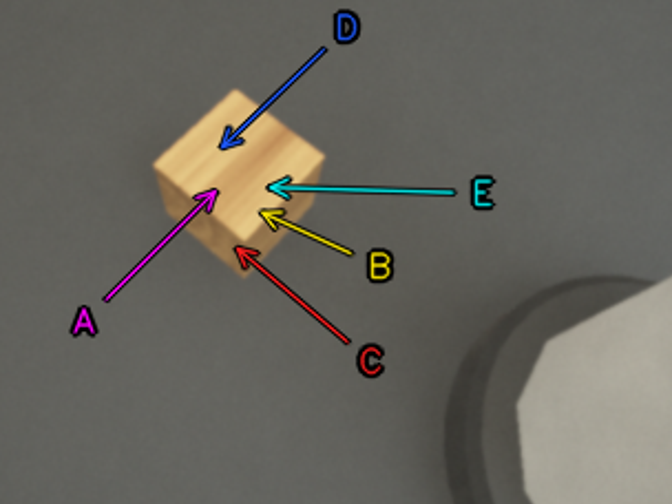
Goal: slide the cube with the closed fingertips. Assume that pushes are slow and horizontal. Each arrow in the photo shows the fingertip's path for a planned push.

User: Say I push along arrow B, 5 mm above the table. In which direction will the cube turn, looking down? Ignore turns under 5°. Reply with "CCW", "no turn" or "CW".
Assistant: no turn
